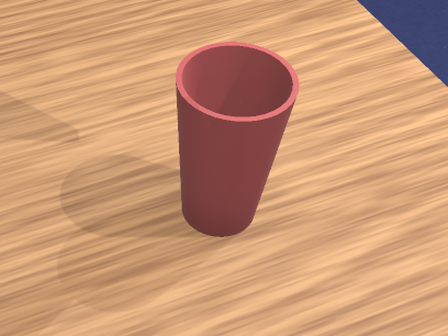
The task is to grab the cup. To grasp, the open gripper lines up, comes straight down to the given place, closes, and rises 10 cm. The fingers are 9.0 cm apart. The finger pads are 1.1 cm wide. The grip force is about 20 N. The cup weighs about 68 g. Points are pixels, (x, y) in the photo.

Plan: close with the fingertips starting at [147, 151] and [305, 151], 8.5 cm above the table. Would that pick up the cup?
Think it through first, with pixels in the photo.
Way in: clear.
The fingers overlap it by 2.6 cm from their tips.
They meet a corner or a slope.
That's too steep for friction to hold.
Answer: No
